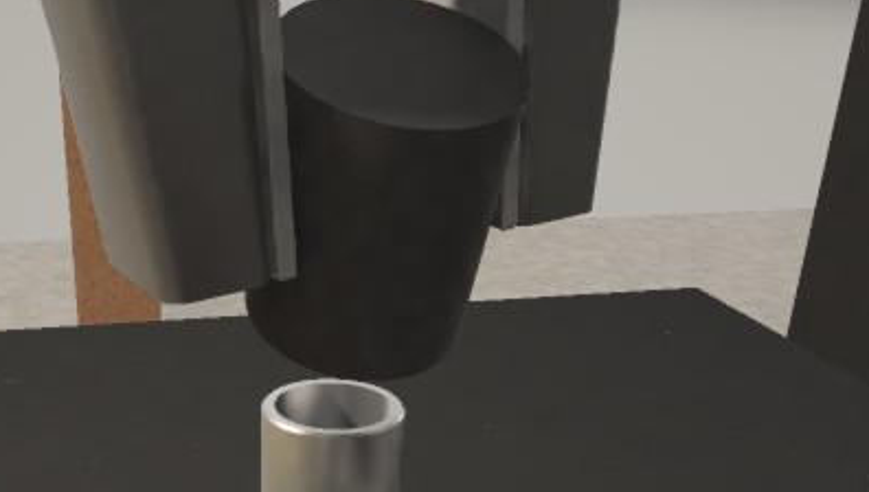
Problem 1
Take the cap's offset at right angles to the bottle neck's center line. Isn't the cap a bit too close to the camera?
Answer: Yes
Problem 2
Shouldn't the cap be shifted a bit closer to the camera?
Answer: No
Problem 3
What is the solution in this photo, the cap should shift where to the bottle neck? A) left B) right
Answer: A
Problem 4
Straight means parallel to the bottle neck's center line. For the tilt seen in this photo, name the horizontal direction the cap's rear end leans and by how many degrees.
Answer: Right, 7°
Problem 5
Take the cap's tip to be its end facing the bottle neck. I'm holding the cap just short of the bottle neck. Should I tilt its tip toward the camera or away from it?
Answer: Toward the camera.
